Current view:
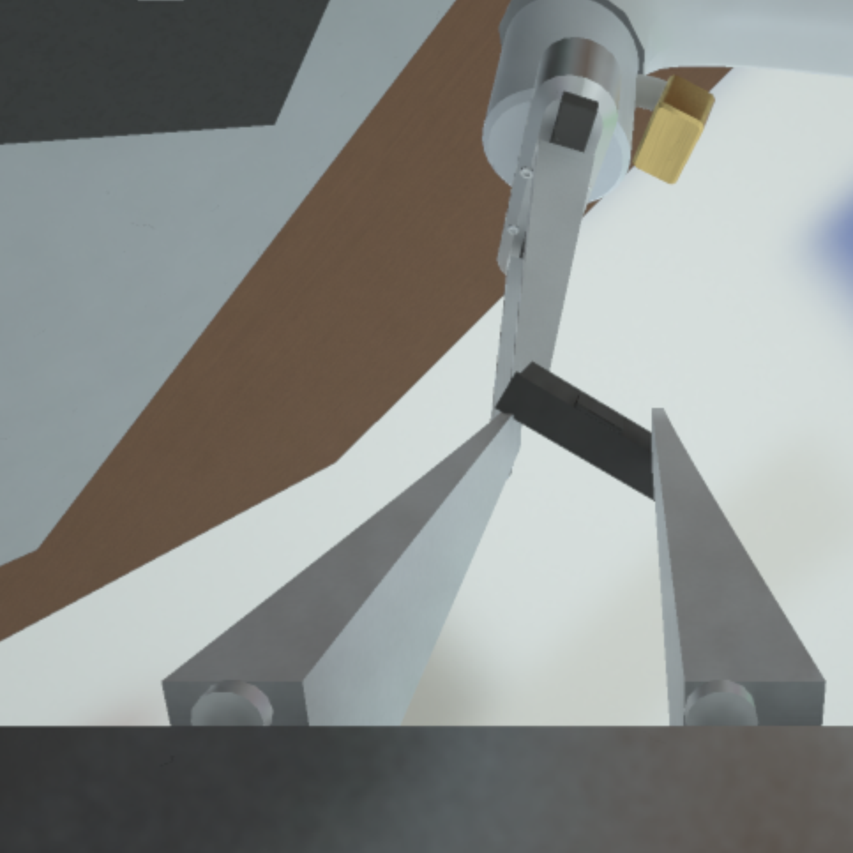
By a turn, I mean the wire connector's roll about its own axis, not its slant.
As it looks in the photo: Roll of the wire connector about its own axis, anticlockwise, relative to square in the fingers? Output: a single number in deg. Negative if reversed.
-32
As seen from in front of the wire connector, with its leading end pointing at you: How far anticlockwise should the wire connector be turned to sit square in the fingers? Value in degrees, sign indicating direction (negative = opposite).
-32
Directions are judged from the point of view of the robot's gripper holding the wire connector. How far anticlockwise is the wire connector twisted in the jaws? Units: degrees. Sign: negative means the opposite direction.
-32
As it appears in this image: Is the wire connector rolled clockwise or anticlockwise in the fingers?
Clockwise
